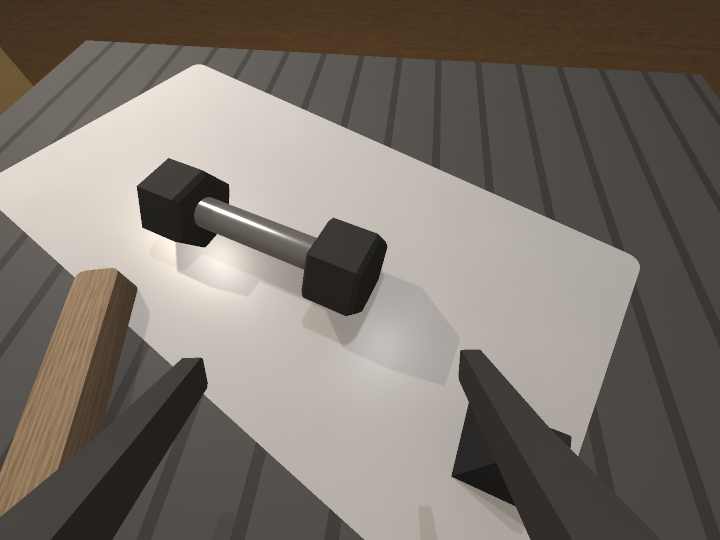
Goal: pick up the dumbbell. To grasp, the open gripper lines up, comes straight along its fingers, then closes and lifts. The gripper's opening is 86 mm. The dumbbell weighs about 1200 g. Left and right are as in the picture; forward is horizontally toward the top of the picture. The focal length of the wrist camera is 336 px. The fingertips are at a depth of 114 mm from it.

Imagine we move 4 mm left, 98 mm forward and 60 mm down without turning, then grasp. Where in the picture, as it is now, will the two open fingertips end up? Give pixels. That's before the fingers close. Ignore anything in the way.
(273, 242) and (407, 239)

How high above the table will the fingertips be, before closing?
46 mm

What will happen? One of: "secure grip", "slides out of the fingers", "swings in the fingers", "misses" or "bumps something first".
slides out of the fingers

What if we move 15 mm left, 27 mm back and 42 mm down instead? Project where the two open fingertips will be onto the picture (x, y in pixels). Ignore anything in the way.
(195, 466) and (408, 459)
